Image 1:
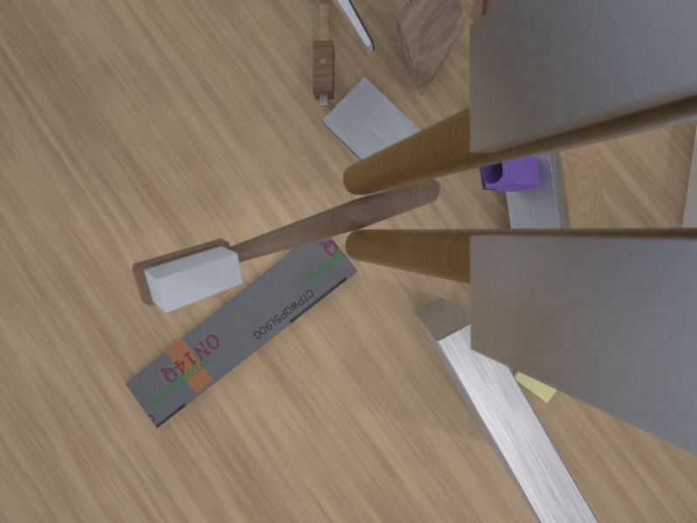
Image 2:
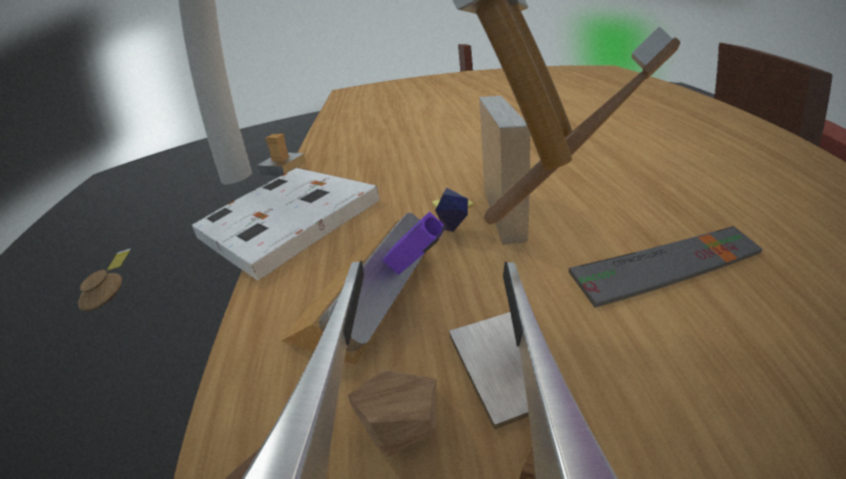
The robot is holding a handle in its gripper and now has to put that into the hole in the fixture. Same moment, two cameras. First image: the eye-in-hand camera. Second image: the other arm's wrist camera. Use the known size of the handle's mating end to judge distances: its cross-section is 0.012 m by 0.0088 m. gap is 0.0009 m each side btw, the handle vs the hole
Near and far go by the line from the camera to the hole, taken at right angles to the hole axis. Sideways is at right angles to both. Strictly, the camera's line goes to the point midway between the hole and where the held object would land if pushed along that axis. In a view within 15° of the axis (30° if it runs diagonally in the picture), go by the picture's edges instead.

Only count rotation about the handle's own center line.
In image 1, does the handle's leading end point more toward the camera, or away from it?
Away
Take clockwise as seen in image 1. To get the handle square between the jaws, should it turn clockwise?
No
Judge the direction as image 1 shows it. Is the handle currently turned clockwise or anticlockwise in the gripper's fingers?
Clockwise
